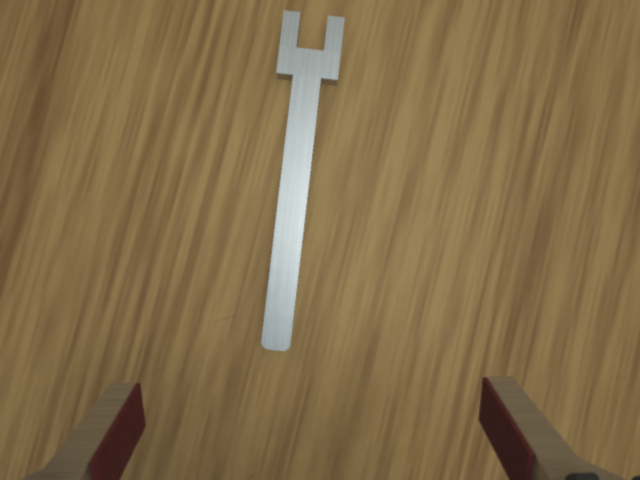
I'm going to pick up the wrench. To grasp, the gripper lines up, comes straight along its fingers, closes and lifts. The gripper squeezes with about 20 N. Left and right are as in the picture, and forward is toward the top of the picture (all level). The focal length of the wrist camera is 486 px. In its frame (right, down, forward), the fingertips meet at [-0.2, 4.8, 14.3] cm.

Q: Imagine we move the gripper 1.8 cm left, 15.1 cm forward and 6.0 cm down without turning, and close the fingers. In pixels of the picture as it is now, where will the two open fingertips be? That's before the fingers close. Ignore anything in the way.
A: [156, 9] and [386, 8]

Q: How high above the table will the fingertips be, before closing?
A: 6.0 cm

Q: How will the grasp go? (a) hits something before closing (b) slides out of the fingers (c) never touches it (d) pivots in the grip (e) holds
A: c

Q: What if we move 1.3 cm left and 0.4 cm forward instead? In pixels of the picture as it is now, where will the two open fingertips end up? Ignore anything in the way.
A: [99, 391] and [436, 385]

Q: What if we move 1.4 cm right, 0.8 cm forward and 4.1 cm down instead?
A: [218, 351] and [477, 347]
